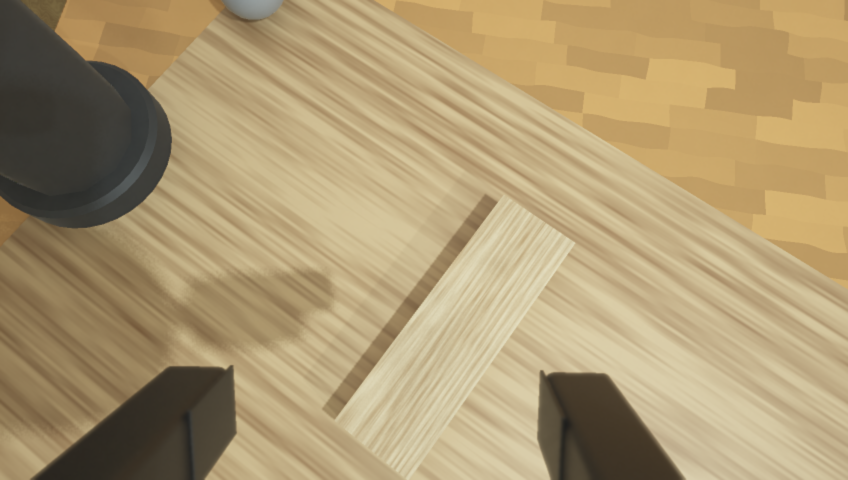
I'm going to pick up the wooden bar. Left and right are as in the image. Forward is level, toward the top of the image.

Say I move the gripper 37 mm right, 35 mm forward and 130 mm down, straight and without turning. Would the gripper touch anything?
No.

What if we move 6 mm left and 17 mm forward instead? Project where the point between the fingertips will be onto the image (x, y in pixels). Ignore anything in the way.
(361, 319)

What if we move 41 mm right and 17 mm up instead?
(614, 402)

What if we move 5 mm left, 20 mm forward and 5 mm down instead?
(368, 308)

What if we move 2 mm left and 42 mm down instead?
(389, 402)

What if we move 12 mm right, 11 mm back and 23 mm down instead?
(444, 451)

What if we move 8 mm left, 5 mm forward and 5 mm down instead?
(353, 377)

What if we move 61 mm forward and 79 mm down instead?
(406, 228)

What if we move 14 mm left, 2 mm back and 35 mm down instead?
(342, 410)
